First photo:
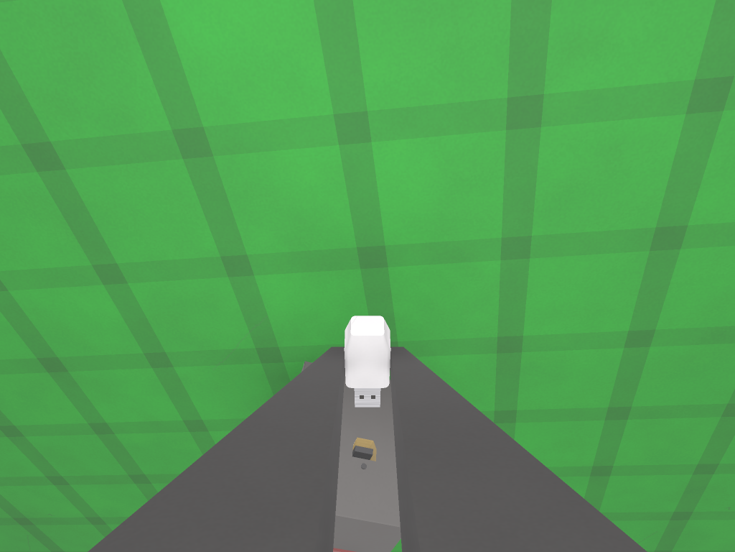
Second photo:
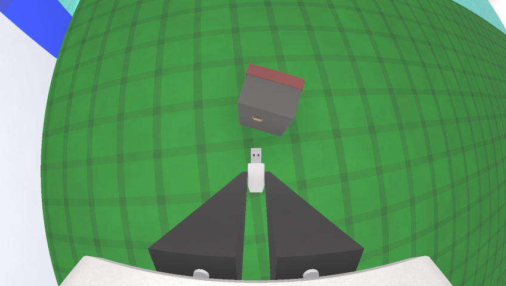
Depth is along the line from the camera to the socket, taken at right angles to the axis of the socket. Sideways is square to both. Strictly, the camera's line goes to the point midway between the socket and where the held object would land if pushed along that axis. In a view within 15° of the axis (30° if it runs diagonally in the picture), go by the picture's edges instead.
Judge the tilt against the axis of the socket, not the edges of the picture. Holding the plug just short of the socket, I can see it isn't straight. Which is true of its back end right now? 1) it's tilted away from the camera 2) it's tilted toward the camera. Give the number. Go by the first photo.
2

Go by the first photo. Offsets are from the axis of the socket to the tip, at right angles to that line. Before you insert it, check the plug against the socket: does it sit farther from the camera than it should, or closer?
Farther

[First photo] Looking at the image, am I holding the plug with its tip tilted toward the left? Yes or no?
No

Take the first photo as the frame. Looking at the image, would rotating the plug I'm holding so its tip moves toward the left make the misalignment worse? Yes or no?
No

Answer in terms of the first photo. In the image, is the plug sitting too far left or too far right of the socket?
Left

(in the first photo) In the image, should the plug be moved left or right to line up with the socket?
Right

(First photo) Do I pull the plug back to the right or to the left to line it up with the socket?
right
